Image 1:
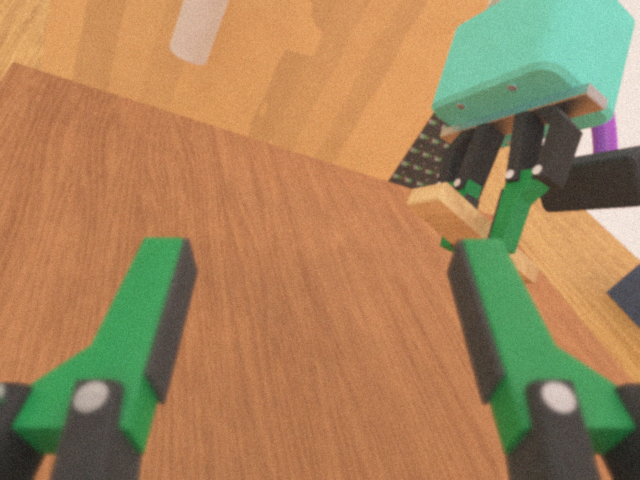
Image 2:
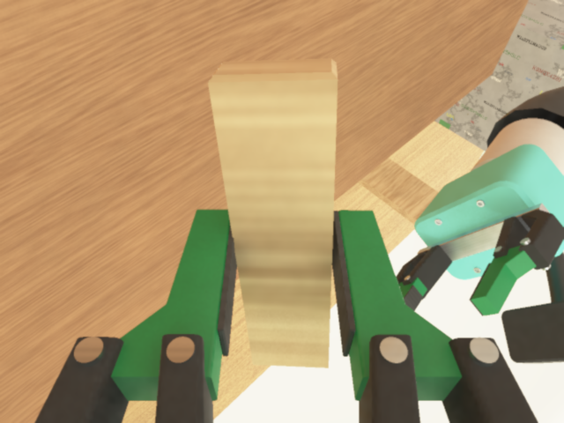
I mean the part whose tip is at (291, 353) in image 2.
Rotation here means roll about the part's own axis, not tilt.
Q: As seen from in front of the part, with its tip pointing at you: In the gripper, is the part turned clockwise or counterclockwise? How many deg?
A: counterclockwise, 5°
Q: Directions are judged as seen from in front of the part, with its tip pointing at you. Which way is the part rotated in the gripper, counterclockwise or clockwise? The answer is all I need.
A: counterclockwise
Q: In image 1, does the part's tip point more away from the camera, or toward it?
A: toward
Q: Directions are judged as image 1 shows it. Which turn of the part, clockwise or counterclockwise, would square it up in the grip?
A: clockwise
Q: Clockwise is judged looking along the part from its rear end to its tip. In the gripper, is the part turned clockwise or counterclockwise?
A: clockwise
